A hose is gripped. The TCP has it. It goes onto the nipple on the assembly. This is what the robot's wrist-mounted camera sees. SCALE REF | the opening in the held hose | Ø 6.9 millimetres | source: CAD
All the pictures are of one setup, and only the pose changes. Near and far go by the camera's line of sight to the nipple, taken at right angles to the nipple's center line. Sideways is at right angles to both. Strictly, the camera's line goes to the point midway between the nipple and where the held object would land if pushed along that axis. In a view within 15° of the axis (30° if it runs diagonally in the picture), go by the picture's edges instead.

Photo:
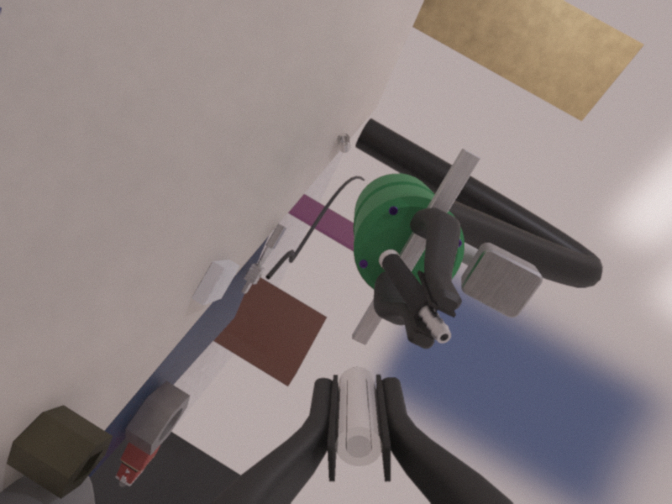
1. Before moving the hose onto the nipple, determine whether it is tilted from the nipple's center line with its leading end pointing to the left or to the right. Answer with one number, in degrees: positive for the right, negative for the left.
7

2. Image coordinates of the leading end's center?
(357, 382)

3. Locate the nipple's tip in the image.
(444, 337)

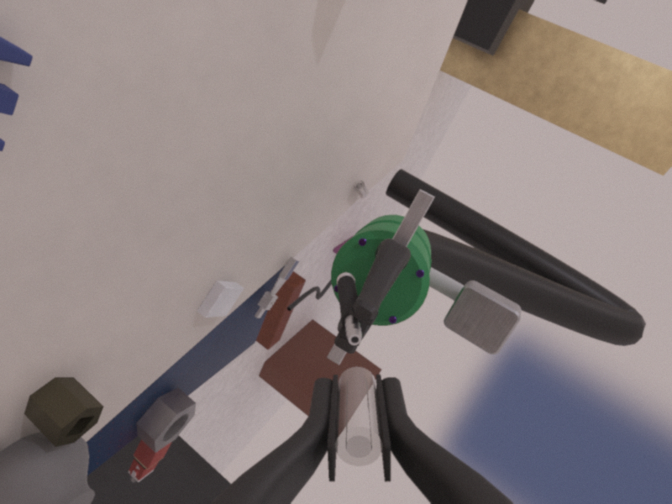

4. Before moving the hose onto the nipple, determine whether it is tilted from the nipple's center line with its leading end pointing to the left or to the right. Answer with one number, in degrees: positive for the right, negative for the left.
4

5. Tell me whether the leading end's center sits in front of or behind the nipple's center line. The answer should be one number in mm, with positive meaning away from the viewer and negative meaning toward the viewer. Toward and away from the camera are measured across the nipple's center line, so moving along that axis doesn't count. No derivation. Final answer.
0

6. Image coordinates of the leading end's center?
(357, 382)

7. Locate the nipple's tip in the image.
(354, 339)

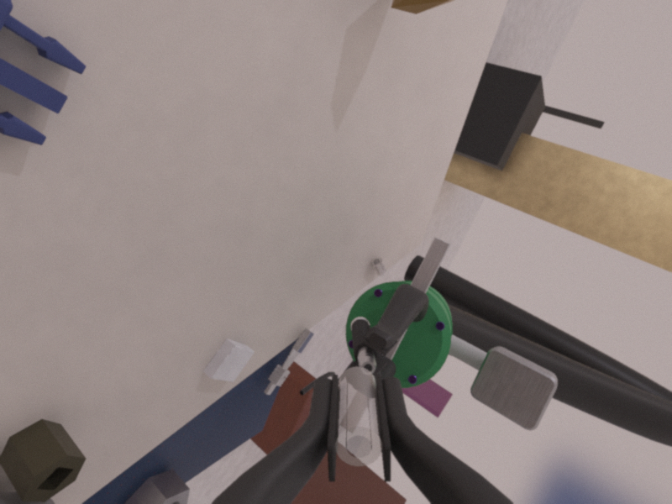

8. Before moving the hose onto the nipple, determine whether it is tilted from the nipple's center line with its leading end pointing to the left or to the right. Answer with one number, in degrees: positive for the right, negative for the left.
3

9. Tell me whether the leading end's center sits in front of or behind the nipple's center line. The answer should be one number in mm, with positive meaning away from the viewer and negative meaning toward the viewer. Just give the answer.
1

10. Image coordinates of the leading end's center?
(357, 382)

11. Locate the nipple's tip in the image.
(368, 368)

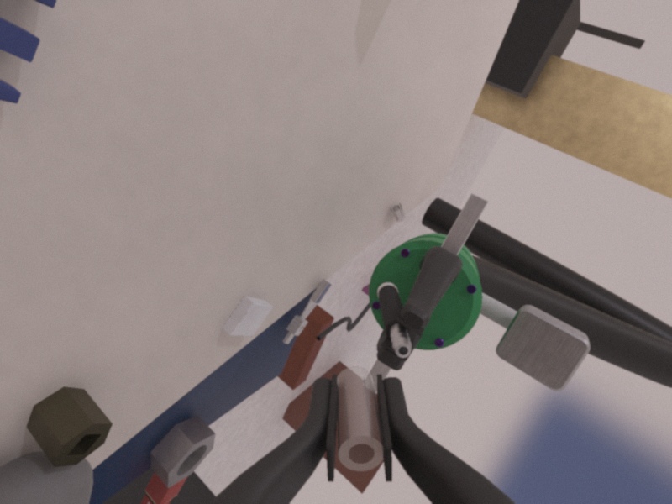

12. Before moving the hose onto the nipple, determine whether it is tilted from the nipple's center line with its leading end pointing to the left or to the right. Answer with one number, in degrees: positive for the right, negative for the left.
-2

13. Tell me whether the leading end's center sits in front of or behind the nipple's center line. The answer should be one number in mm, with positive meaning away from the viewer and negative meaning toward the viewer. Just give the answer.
8

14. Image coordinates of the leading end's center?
(354, 381)

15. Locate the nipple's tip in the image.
(403, 350)

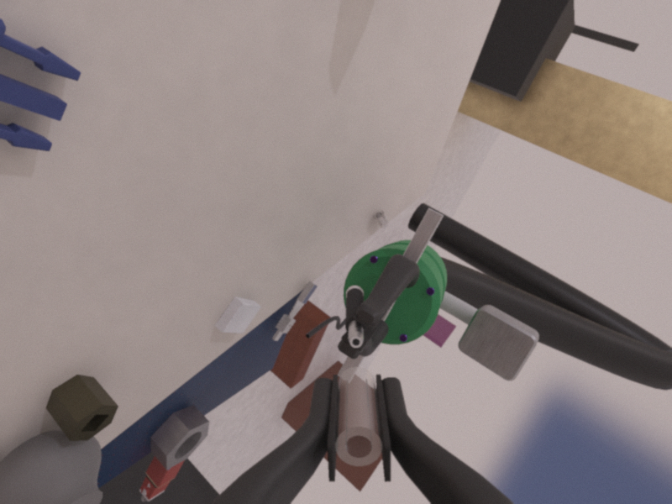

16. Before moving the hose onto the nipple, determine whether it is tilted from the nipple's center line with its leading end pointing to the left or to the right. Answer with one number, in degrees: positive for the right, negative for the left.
0

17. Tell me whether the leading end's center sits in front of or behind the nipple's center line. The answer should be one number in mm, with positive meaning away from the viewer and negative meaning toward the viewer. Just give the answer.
0

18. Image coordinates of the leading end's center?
(357, 382)

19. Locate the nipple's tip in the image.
(356, 342)

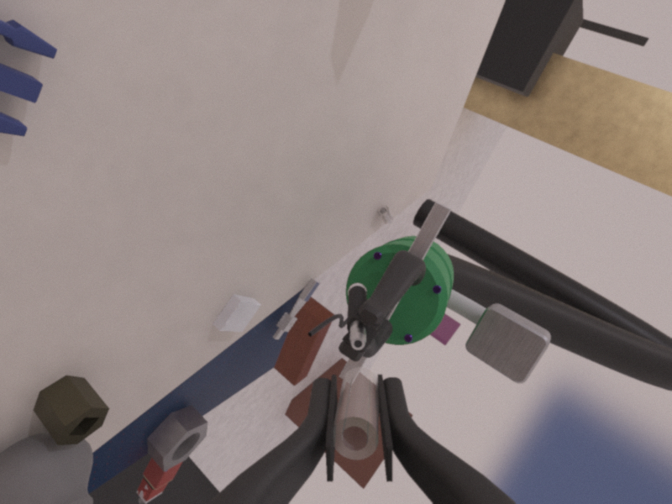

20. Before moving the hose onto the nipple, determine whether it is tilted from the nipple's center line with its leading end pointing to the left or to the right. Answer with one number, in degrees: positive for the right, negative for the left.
4

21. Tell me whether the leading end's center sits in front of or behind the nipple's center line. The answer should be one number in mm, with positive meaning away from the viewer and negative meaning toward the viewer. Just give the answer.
5

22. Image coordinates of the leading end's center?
(360, 383)

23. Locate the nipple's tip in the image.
(358, 343)

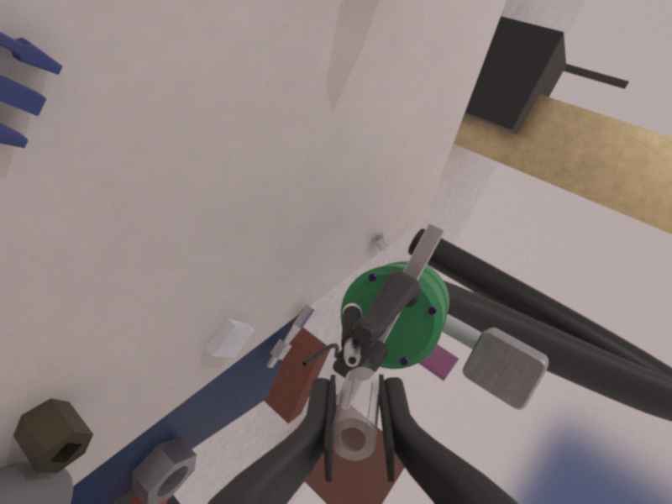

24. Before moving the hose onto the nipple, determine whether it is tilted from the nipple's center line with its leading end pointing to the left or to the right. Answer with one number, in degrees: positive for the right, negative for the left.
7

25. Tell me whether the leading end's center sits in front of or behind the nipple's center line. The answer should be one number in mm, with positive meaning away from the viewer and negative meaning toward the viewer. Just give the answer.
1

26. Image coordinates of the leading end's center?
(362, 383)

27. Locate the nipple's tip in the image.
(352, 360)

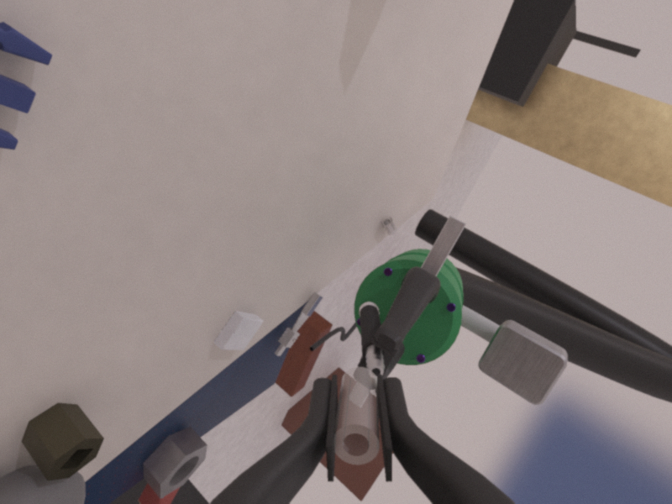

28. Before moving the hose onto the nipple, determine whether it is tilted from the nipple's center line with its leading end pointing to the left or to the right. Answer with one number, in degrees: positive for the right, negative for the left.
3

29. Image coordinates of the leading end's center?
(359, 382)

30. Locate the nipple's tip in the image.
(376, 372)
